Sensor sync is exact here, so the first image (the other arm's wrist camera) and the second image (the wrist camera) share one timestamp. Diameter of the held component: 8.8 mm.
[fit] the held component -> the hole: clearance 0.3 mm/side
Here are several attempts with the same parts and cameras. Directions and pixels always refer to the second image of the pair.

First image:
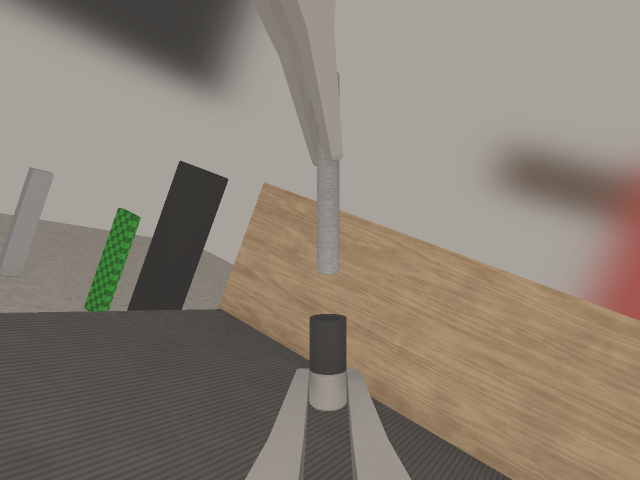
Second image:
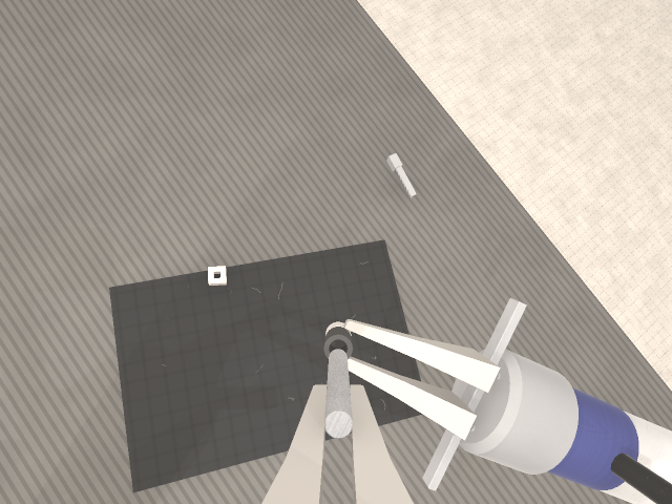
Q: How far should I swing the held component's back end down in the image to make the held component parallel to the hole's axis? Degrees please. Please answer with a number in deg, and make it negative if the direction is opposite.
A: 0
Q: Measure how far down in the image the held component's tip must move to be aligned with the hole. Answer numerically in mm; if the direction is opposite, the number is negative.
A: 0
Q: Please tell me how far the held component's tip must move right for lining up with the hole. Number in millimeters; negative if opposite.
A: 0
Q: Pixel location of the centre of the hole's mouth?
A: x=338, y=348
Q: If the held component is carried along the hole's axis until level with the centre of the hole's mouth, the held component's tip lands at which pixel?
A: x=338, y=348
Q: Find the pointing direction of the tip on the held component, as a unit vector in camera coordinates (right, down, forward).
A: [-0.02, -0.05, 1.00]

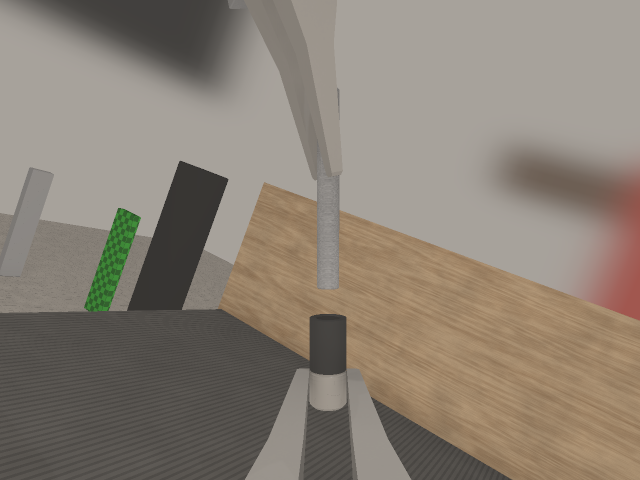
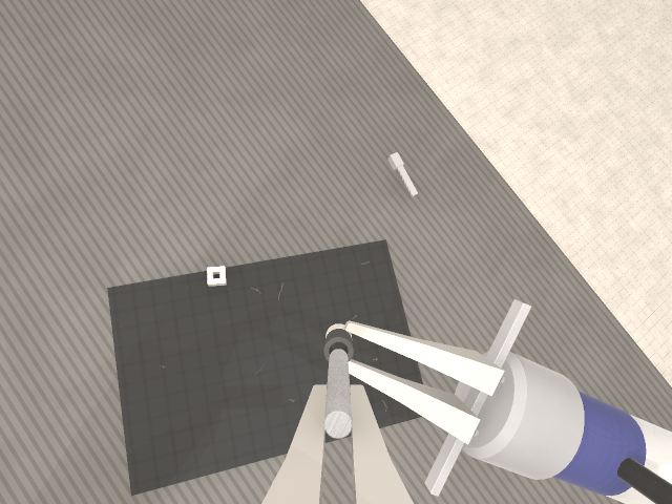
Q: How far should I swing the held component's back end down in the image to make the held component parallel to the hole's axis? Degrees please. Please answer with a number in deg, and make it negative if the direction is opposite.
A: 0
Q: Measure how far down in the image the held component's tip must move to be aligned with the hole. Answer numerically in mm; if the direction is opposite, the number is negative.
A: 0
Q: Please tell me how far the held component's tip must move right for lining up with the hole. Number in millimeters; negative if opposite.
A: 0
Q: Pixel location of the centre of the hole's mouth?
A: x=338, y=351
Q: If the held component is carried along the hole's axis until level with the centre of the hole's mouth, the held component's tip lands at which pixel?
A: x=338, y=351
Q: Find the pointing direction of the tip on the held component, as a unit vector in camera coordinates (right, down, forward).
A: [-0.01, -0.05, 1.00]
